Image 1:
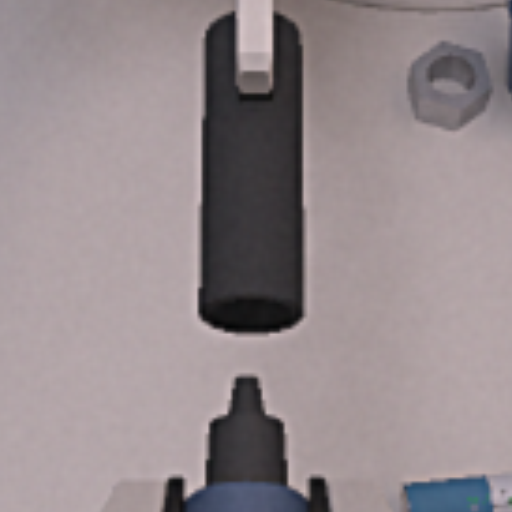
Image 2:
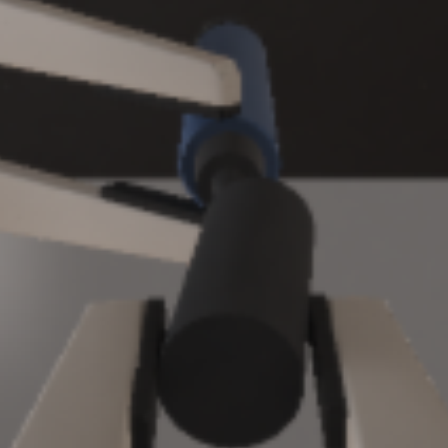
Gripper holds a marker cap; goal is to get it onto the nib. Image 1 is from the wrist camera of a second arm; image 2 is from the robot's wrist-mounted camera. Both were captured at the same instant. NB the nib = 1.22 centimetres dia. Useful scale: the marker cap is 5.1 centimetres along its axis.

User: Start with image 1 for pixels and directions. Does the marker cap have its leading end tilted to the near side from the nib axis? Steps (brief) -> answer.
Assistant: Leading end at (251, 315)
30 mm back along its center line: (252, 147)
If it were straight, that would be at (251, 156)
The difference has a component of 9.3 px to the near side
At about 3.61 px/mm, that's 9.3 / 3.61 = 2.6 mm
Its tail end leans asin(2.6 / 30) = 5° that way, so its leading end points to the far side
=> no

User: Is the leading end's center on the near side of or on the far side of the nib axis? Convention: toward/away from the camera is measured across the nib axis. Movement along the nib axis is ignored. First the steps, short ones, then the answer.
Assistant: Image 1: leading end at (251, 315), nib at (246, 380)
Image 2: leading end at (258, 229), nib at (229, 198)
Let g be the gap along the axis, d the offset away from image 1's camera, and s the offset to the right in image 1
s ≈ 0.8 mm
In image 1 it looks 10.0 mm out along the axis: 0.91 g - 0.41 d = 10.0
In image 2 it looks 4.4 mm across the axis (right is positive): 1.0 d + 0.01 s = 4.4
Solving: g = 13.0 mm, d = 4.4 mm
=> far side
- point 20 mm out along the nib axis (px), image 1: (246, 262)
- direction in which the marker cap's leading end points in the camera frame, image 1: [-0.01, 0.94, -0.33]
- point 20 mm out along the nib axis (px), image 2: (229, 241)
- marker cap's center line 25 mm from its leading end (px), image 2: (246, 293)
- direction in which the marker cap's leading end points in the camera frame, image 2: [0.07, -0.31, 0.95]
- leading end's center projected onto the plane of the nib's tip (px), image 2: (257, 203)
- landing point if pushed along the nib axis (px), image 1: (251, 392)

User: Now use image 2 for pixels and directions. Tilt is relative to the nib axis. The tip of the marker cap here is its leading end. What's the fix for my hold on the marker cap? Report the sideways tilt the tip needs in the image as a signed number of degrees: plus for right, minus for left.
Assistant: -5°
